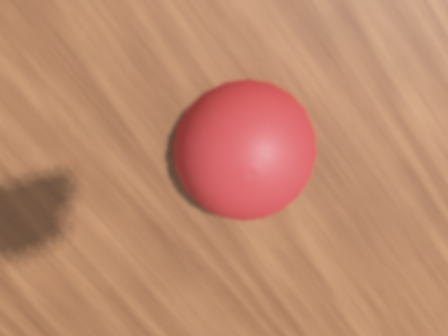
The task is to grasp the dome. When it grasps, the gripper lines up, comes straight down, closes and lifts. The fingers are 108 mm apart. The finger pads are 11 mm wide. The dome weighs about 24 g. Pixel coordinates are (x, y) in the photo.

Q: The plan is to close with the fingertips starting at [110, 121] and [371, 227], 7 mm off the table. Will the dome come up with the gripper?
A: Yes.
